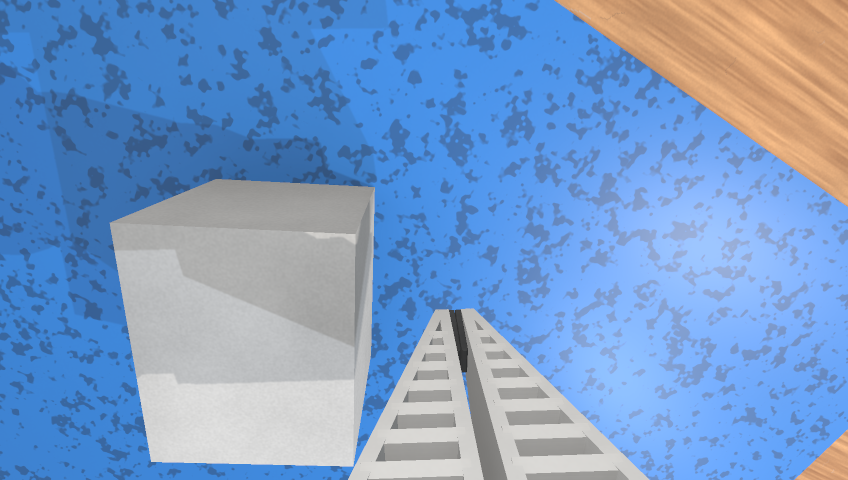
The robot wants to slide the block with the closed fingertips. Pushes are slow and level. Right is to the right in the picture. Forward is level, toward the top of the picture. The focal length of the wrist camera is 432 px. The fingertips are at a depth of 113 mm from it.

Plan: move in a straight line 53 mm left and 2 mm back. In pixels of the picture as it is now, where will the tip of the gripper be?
(251, 331)

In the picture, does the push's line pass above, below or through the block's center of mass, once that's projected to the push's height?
Through it

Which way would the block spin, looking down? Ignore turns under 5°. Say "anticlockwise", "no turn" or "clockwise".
no turn

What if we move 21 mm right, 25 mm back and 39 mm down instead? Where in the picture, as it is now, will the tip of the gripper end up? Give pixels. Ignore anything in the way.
(499, 328)
